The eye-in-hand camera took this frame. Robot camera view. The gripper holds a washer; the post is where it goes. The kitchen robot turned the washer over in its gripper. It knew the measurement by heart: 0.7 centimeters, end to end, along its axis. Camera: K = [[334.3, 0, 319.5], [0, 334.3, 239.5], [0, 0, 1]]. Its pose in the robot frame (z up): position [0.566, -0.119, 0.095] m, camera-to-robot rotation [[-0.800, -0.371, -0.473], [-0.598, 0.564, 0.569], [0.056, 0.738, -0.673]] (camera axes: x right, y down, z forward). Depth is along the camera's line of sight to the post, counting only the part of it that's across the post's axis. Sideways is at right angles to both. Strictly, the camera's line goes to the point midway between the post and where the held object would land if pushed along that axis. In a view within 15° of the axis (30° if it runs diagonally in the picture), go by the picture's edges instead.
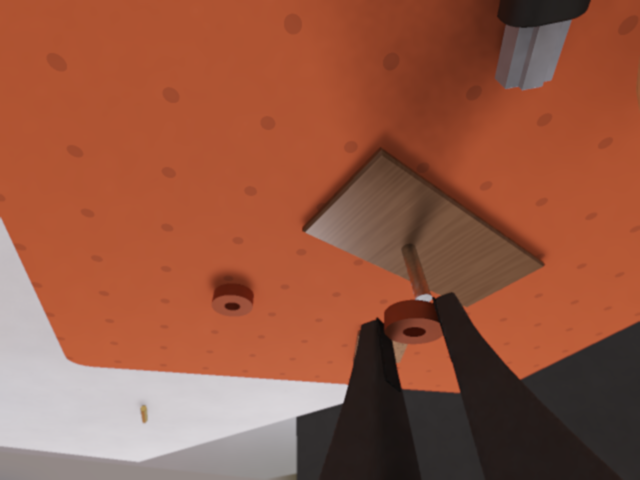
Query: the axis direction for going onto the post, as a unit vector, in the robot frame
[0.00, 0.00, -1.00]
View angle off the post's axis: 60°
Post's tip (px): (423,299)
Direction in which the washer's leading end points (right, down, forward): [0.08, -0.76, 0.65]
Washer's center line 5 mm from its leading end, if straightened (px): (415,326)
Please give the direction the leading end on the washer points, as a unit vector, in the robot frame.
[-0.09, -0.11, -0.99]
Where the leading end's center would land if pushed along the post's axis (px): (407,294)
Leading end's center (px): (412,313)
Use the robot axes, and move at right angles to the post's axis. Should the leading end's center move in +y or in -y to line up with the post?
-y
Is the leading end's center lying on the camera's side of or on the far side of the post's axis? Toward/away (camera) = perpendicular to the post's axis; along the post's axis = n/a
Camera's side
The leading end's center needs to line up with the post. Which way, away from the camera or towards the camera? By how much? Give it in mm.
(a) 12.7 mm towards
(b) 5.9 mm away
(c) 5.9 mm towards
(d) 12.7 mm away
b
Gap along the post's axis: 7.9 mm
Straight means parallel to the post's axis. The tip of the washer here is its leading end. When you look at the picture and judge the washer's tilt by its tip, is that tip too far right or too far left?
The tip is too far right.
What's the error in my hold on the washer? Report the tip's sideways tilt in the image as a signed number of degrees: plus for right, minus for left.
8°
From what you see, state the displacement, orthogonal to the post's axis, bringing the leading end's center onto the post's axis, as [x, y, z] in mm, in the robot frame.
[-7.9, -1.3, 0.0]
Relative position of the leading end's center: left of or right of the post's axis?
Left
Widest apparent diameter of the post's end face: 17 px
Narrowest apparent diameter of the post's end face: 8 px
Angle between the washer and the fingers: 8°
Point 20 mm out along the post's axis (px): (439,350)
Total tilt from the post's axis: 8°
